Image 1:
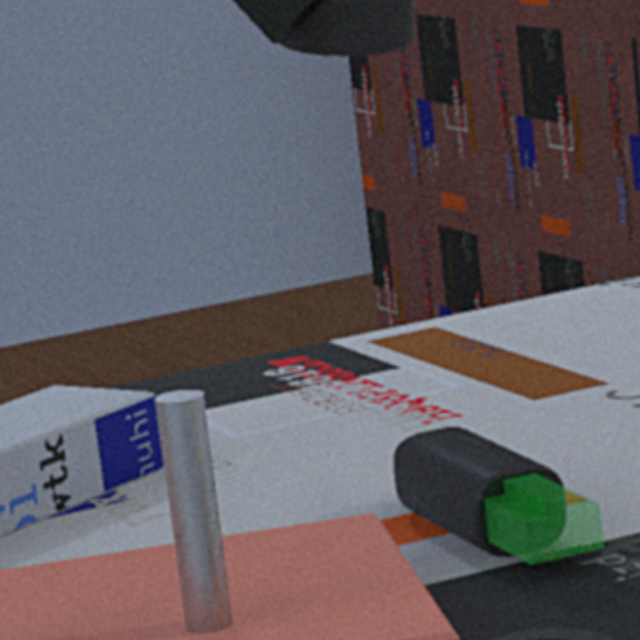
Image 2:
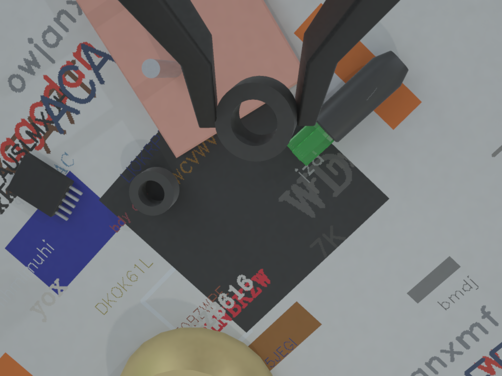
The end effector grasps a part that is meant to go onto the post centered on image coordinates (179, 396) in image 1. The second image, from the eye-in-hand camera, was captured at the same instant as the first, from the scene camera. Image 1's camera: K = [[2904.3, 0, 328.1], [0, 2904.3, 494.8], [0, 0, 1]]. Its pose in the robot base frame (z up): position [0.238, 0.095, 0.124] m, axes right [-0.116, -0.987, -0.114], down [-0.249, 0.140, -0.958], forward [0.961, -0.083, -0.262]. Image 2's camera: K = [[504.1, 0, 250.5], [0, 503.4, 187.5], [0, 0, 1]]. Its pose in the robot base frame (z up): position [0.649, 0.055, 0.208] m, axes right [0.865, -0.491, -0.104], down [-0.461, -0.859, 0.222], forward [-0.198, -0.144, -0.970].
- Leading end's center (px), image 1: [344, 39]
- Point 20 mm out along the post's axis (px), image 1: [159, 244]
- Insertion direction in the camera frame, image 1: [0.11, 0.96, 0.26]
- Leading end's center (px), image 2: [260, 113]
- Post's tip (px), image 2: [150, 68]
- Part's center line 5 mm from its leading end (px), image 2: [257, 118]
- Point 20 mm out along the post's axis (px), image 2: [130, 67]
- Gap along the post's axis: 40 mm
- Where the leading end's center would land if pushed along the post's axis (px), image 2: [271, 104]
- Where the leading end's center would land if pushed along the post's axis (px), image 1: [376, 321]
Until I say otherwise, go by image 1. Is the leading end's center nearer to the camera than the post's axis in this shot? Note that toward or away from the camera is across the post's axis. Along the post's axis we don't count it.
No
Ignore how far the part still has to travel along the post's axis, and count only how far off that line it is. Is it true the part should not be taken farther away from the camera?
Yes
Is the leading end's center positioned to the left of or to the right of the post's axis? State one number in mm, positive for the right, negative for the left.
28
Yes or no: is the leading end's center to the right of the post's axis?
Yes
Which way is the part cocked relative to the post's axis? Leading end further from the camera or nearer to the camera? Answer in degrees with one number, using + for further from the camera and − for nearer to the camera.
8
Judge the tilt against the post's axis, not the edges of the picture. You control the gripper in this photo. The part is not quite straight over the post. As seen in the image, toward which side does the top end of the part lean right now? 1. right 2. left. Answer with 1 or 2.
1
